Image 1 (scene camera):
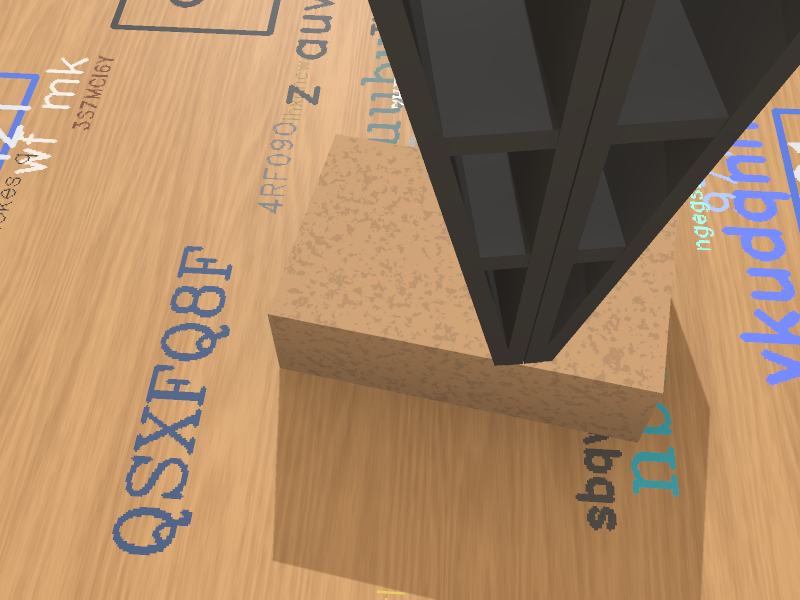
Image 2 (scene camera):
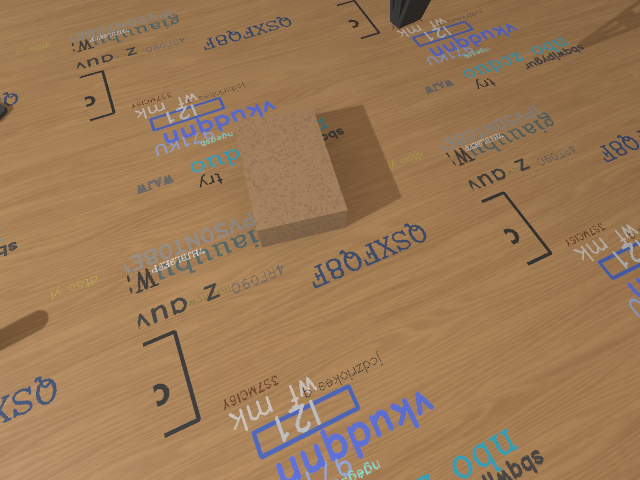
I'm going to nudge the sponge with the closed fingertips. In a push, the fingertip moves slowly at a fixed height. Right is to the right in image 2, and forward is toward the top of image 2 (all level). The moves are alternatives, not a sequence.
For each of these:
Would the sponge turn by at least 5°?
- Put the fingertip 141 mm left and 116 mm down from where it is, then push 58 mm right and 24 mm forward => Yes.
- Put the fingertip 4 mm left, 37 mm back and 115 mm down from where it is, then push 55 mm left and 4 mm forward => No.
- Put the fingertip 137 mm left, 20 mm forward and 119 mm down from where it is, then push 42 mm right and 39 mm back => No.
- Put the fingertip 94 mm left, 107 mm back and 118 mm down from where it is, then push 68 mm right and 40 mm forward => Yes.
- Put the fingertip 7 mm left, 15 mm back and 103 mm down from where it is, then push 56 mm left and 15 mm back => No.
